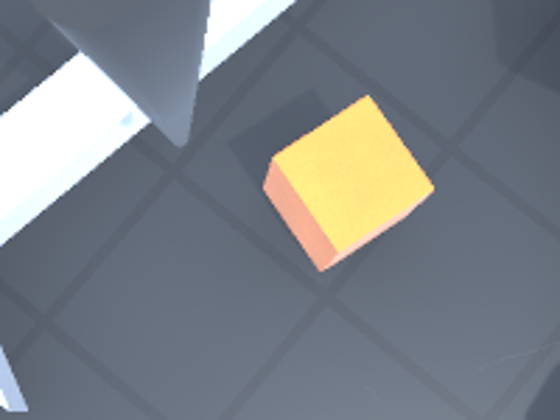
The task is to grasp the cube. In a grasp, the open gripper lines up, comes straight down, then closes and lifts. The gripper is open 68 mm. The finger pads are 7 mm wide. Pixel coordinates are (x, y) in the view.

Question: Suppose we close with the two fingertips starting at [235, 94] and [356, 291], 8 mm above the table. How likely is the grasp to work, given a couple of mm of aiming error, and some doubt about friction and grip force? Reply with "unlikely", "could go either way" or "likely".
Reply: likely
